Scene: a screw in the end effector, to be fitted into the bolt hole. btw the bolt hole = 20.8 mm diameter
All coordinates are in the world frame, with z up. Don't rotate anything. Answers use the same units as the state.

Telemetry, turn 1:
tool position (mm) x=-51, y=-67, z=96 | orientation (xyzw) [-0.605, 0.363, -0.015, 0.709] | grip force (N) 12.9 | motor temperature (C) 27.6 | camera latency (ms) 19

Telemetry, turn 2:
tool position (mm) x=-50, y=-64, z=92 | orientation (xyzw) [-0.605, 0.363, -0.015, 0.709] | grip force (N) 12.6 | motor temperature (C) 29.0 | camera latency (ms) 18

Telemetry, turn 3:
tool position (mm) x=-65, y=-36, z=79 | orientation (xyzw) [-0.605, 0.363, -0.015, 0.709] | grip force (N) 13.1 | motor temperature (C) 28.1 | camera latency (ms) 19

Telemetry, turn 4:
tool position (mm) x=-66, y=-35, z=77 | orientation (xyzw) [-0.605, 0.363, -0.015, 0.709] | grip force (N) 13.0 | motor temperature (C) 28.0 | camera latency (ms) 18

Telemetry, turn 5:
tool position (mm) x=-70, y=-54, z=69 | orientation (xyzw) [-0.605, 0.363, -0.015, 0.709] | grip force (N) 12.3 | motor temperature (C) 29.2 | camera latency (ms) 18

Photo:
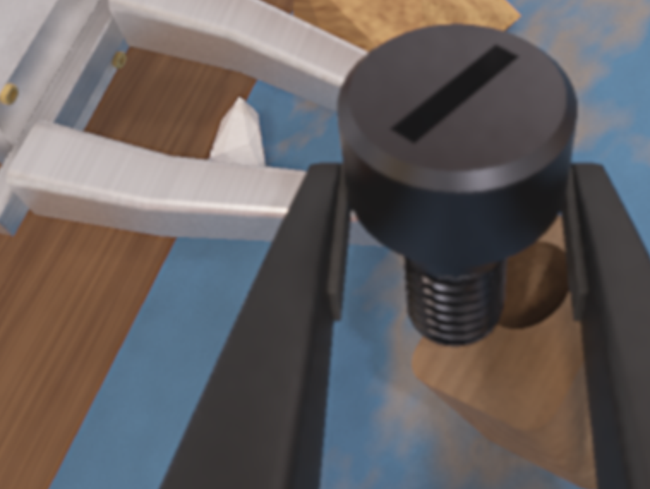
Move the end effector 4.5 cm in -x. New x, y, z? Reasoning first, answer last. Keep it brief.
Now at x=-70, y=-54, z=69
Move by x=-45, y=0, z=0
x: -70 - 45 = -115
y: -54 + 0 = -54
z: 69 + 0 = 69
Final answer: x=-115, y=-54, z=69
